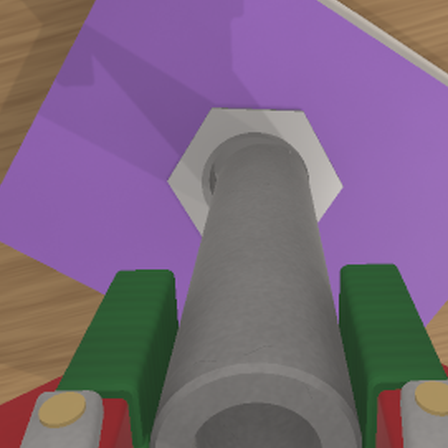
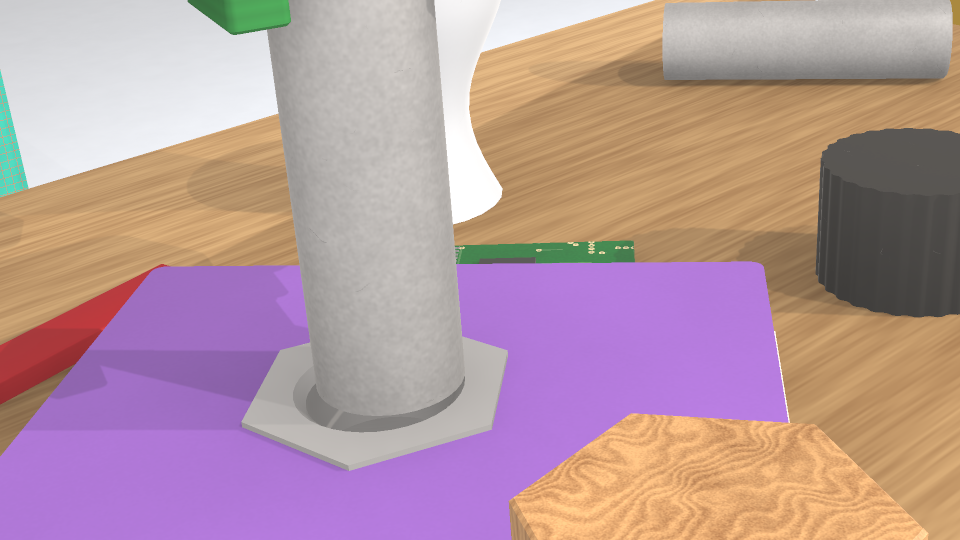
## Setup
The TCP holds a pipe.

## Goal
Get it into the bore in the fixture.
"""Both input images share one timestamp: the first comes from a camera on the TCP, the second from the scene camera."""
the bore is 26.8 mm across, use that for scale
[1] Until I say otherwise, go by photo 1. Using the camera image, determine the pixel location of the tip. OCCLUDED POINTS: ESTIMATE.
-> (262, 188)

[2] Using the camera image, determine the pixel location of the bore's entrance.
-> (255, 184)

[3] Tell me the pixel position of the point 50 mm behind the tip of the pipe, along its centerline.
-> (260, 278)

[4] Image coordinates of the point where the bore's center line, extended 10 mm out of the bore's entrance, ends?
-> (254, 197)

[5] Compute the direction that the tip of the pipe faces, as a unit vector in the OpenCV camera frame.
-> [-0.03, -0.29, 0.96]

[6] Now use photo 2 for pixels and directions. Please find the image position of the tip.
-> (390, 376)

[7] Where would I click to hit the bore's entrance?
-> (379, 384)

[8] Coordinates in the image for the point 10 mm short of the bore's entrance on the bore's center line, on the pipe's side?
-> (373, 335)

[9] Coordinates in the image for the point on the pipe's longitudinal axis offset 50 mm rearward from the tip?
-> (361, 107)

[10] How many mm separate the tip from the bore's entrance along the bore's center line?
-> 1.4 mm

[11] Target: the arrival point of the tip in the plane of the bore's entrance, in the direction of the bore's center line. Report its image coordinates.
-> (391, 383)

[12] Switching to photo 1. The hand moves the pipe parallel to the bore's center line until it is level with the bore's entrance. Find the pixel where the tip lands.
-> (262, 186)

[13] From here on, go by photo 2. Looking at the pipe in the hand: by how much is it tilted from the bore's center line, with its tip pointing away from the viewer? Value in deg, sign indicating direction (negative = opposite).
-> -1

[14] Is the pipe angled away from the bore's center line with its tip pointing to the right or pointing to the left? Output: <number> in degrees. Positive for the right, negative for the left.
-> 0

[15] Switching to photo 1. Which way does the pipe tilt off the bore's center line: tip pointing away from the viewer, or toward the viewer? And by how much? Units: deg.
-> Away, 1 degree

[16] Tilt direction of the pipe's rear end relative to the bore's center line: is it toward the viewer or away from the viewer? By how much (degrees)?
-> Toward, 1 degree
